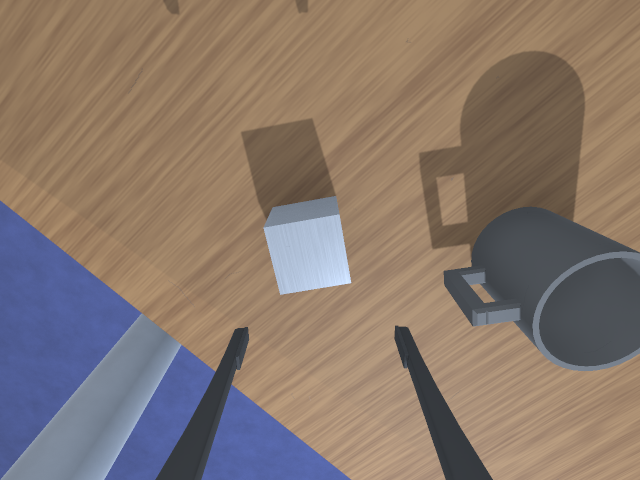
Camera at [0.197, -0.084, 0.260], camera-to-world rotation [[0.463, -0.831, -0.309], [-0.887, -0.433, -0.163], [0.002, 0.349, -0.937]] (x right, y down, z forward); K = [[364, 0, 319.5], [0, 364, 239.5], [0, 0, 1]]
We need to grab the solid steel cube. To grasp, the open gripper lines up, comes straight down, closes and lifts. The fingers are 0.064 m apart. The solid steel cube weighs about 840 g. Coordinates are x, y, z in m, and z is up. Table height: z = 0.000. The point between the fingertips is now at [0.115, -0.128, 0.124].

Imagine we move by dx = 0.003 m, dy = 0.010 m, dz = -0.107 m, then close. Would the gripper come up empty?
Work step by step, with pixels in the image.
Open fingertips: [264, 234] and [355, 233]
Their height above the table: 0.017 m
Way in: clear.
The fingers overlap it by 0.030 m from their tips.
Width at the pads: 0.048 m
Once gripped, the pads press on it about 10° from head-on.
Weight: about 840 g
Center of mass: [309, 242], 0.004 m horizontally from the middle of where it's gripped
The pads can hold that.
Answer: No

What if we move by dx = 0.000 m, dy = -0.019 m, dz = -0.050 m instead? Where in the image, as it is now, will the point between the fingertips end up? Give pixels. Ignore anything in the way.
[350, 294]

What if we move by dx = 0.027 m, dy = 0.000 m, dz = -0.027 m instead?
[346, 258]

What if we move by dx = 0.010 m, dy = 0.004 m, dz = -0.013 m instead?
[324, 296]

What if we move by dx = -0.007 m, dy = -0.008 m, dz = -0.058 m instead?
[327, 289]

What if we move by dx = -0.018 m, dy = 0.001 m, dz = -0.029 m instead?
[303, 324]

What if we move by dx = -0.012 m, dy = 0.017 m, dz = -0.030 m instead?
[281, 303]

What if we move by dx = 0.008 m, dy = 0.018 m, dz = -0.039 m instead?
[297, 263]

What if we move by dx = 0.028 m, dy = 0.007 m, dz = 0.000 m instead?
[338, 275]
